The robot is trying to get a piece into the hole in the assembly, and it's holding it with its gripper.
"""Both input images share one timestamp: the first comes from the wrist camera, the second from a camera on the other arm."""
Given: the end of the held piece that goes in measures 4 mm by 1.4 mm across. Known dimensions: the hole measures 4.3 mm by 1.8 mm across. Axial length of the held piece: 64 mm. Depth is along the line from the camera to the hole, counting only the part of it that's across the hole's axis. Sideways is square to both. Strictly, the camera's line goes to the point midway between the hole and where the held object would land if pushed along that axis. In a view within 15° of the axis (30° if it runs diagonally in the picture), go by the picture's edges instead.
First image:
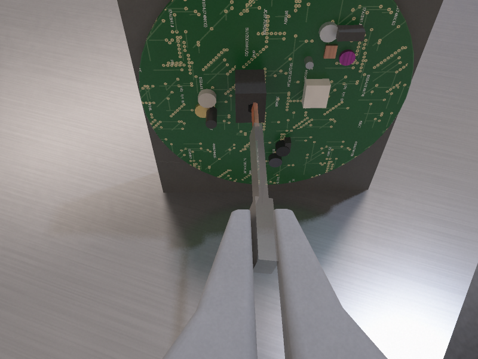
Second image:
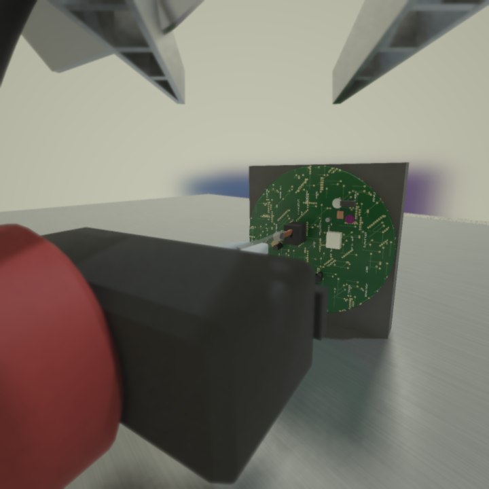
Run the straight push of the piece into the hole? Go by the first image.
No. Roll the piece 13 degrees counterclockwise, as seen from its back end. Shift the piece 1 mm left and 3 mm to the far side. Then slide it straight in.
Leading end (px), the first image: [253, 104]
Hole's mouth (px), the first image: [250, 108]
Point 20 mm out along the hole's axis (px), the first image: [252, 146]
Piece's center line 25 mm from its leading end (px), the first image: [257, 154]
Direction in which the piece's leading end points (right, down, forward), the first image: [-0.02, -0.76, 0.65]
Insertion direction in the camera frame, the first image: [-0.02, -0.76, 0.65]
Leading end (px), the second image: [291, 231]
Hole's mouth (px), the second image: [291, 235]
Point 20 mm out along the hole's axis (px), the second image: [278, 241]
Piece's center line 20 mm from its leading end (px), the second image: [278, 237]
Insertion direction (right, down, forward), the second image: [0.54, -0.22, 0.81]
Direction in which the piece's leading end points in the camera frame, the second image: [0.54, -0.22, 0.81]
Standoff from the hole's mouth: 2 mm
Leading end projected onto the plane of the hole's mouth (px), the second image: [292, 230]
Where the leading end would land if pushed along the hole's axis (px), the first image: [253, 101]
